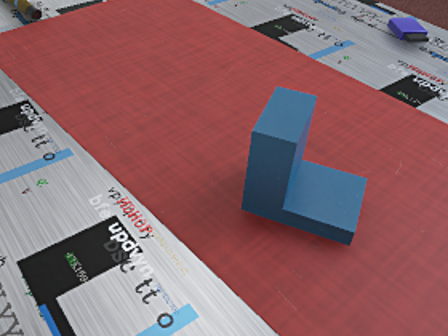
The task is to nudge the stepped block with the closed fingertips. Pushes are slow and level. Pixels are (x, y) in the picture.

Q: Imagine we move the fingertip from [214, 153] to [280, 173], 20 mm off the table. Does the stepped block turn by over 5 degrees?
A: No.
